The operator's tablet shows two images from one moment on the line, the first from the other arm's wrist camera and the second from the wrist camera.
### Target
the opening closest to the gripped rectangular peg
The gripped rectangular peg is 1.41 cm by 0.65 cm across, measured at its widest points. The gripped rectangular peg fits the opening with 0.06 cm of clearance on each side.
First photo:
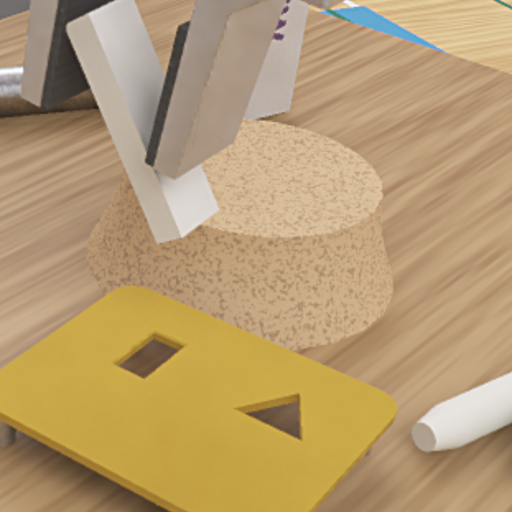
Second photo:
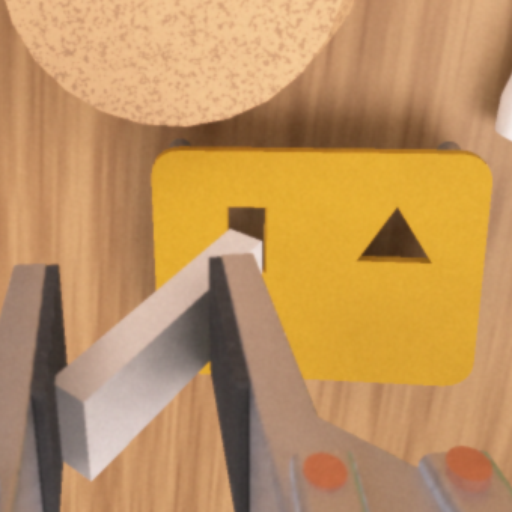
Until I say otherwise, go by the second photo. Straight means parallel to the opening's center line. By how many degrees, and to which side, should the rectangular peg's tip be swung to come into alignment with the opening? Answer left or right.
33 degrees, left

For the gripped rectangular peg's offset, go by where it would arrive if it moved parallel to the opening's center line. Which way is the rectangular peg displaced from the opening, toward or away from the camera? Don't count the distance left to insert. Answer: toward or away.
toward

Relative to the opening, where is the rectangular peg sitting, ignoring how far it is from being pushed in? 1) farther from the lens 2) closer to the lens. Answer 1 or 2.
2
